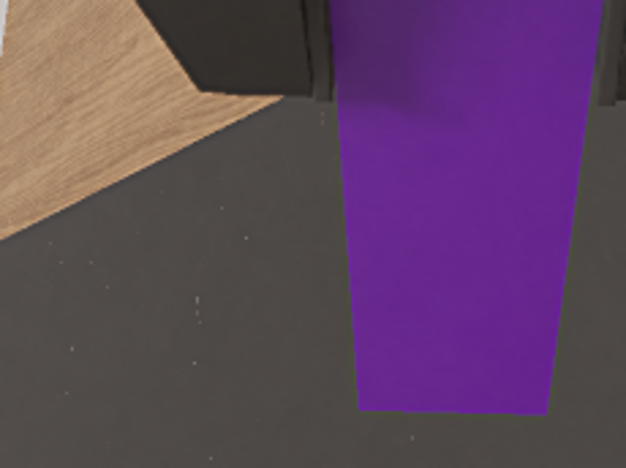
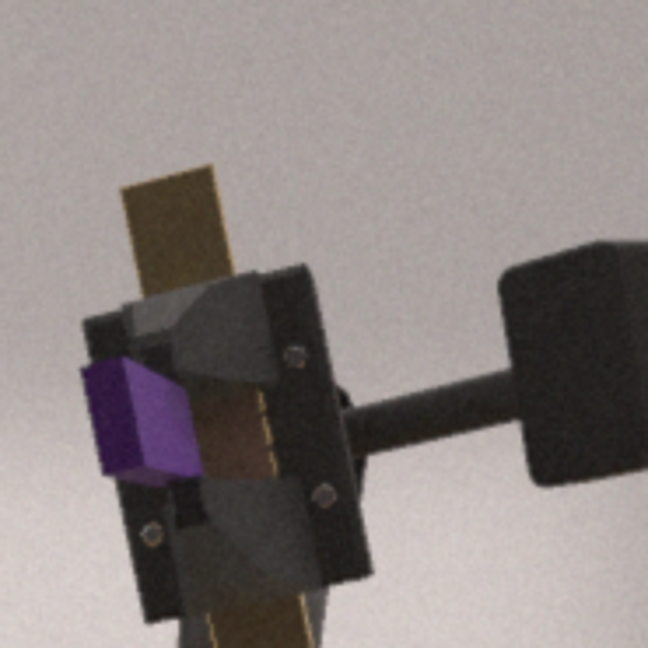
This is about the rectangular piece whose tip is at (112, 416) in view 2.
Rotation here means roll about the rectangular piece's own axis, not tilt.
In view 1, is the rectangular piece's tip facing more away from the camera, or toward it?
Away
